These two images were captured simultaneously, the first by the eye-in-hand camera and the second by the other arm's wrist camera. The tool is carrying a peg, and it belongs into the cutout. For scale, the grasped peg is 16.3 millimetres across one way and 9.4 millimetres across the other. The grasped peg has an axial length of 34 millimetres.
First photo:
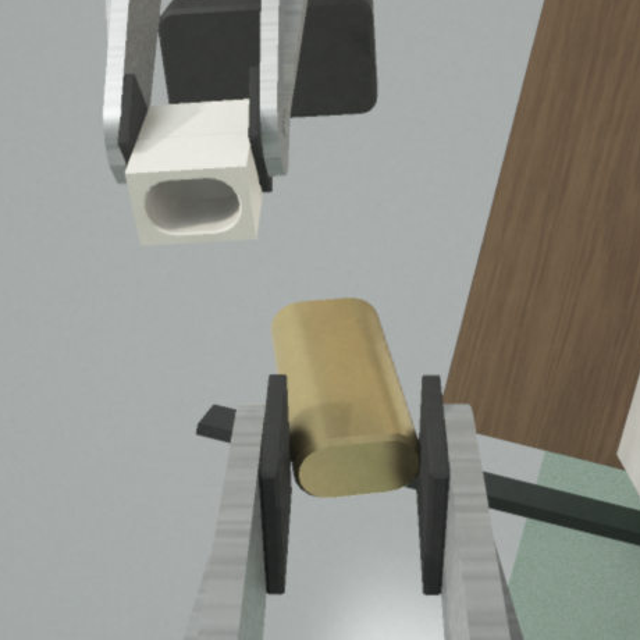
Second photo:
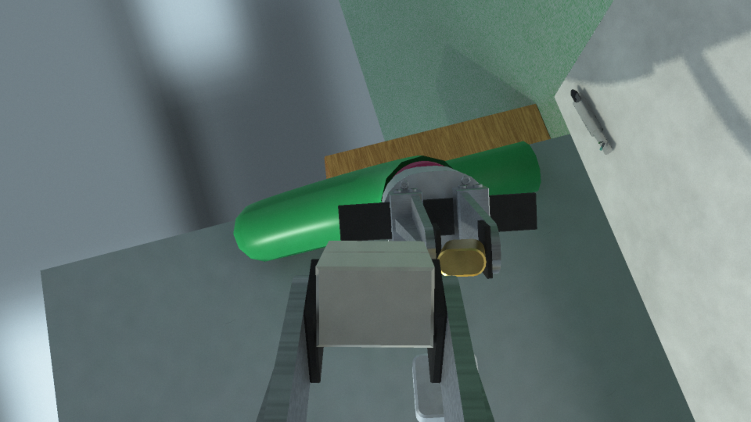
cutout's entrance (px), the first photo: (191, 206)
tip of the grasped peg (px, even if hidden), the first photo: (324, 324)
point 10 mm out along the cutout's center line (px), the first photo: (185, 233)
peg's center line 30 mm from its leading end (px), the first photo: (354, 448)
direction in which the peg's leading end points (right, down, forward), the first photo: [-0.14, -0.50, 0.85]
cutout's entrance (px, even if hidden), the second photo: (376, 273)
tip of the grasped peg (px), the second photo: (461, 262)
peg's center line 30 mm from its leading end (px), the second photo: (463, 252)
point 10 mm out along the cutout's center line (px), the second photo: (376, 265)
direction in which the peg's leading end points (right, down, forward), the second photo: [-0.16, 0.05, -0.98]
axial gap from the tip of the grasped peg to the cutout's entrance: 51.6 mm
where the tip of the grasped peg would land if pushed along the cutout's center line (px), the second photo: (488, 305)
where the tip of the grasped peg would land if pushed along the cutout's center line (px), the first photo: (331, 162)

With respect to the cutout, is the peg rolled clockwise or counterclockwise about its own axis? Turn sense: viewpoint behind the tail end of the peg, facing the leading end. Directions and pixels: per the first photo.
clockwise

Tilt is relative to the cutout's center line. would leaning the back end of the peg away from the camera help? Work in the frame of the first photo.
yes

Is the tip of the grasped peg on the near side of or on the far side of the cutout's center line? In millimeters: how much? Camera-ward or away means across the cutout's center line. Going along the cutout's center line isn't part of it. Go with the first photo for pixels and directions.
near side, 14.4 mm

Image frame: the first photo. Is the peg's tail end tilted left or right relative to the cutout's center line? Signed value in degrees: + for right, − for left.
+8

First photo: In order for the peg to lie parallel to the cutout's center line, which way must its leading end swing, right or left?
right

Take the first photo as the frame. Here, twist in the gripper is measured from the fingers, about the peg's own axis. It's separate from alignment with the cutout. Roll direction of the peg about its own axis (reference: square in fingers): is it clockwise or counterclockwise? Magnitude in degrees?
0 degrees
